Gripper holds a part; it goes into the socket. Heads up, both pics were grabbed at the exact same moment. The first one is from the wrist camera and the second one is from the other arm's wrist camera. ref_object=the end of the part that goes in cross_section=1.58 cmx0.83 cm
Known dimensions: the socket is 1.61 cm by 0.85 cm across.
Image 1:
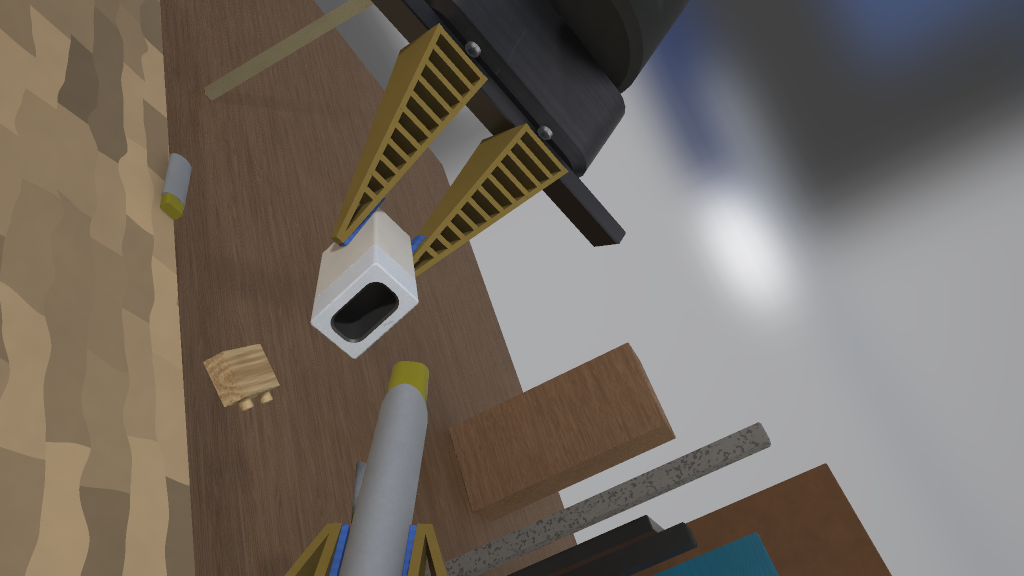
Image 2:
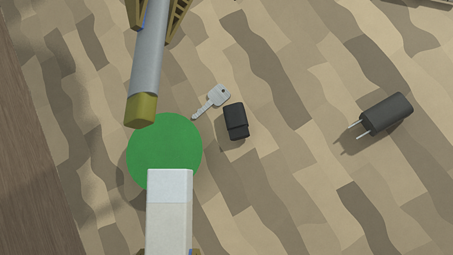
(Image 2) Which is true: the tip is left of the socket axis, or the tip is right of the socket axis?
left
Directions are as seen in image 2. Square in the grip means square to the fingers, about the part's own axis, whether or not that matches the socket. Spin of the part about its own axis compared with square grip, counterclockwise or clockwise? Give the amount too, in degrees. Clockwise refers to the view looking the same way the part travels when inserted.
clockwise, 7°
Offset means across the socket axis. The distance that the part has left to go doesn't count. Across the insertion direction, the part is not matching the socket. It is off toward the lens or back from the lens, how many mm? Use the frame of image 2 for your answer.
Back from the lens, 3.2 mm.
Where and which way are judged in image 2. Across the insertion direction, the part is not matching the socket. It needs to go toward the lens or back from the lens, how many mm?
Toward the lens, 3.2 mm.
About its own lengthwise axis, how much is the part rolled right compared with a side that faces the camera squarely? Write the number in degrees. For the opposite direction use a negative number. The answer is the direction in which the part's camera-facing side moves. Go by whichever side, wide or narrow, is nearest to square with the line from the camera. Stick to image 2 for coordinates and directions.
+25
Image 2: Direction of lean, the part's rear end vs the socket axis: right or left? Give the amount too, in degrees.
right, 5°
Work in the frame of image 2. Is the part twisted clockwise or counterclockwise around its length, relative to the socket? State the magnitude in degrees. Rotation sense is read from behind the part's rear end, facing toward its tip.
counterclockwise, 42°
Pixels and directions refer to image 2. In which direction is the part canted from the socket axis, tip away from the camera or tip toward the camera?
toward
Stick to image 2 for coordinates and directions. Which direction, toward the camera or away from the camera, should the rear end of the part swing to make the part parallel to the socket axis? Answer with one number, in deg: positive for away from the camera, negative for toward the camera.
-9
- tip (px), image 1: [409, 388]
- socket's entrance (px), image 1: [364, 312]
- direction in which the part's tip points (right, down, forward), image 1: [0.00, -0.48, 0.88]
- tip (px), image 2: [138, 124]
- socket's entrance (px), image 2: [171, 169]
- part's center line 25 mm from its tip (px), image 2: [146, 70]
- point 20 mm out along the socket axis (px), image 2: [173, 120]
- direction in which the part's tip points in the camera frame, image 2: [-0.05, 0.95, -0.31]
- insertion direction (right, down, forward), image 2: [0.00, 0.99, -0.14]
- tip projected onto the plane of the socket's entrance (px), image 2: [136, 169]
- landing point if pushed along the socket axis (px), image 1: [406, 349]
